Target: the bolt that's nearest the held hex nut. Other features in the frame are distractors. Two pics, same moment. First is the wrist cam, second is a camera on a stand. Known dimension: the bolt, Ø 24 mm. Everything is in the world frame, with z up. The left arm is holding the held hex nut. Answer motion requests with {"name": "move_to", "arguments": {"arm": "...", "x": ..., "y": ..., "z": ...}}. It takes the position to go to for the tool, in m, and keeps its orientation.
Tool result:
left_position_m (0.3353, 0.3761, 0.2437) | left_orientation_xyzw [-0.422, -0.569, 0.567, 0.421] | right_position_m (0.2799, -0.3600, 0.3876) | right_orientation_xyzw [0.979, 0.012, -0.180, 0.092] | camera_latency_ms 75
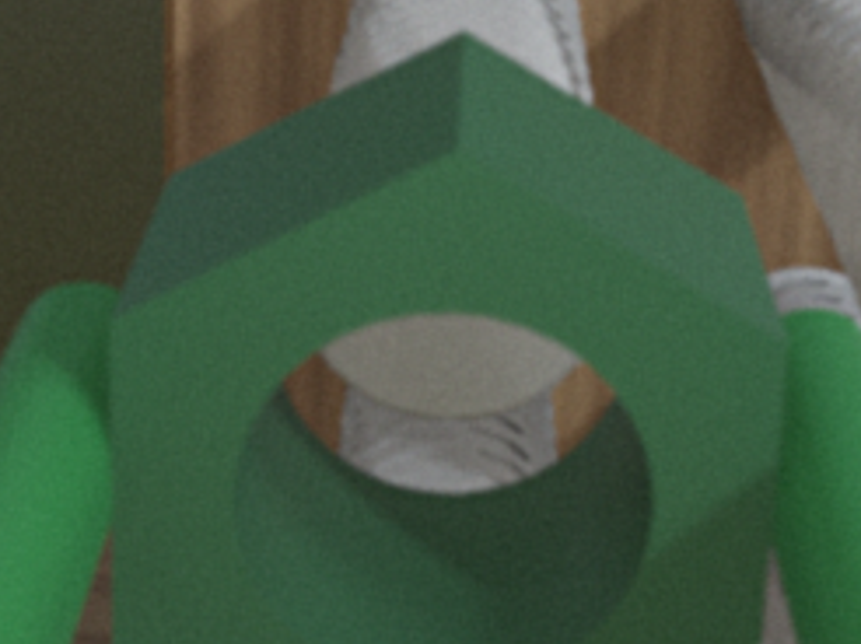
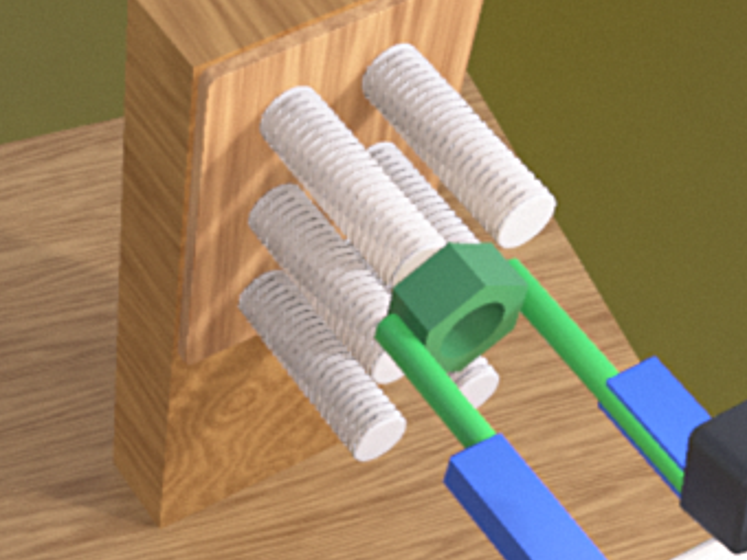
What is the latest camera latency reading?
75 ms
